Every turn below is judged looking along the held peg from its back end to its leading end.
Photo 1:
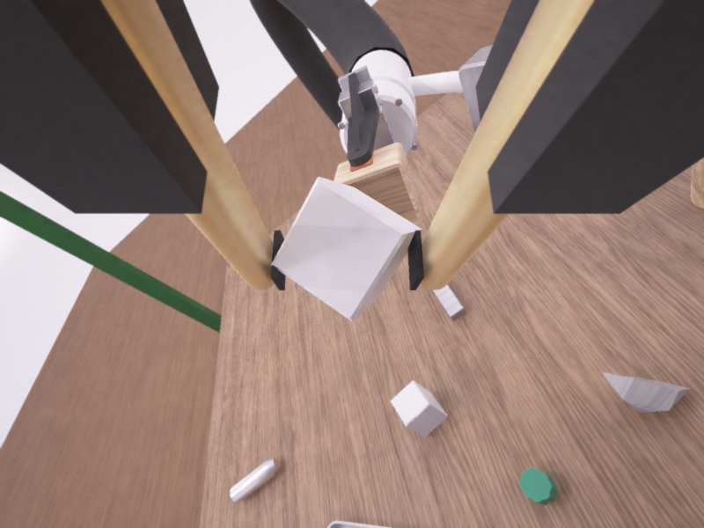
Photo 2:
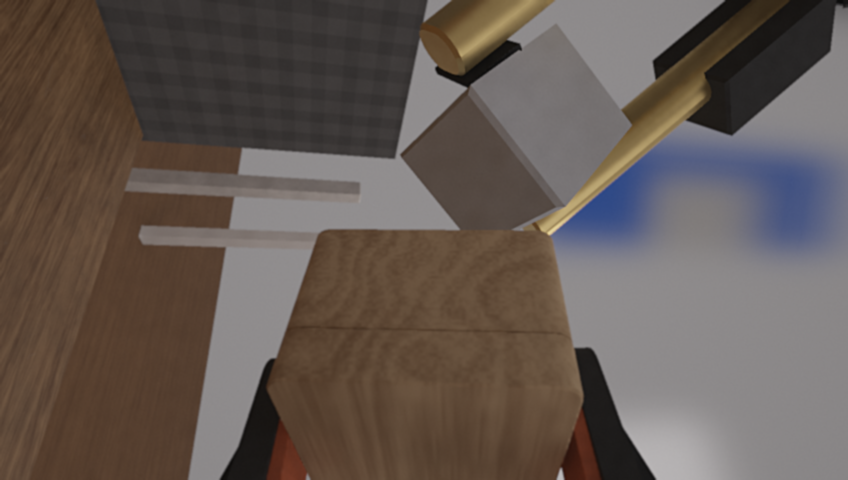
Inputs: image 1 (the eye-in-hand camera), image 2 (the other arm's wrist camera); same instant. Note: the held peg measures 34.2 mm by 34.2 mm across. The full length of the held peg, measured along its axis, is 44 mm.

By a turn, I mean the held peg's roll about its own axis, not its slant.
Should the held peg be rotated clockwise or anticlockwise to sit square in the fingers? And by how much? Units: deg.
Anticlockwise, 31°

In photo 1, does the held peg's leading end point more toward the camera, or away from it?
Away
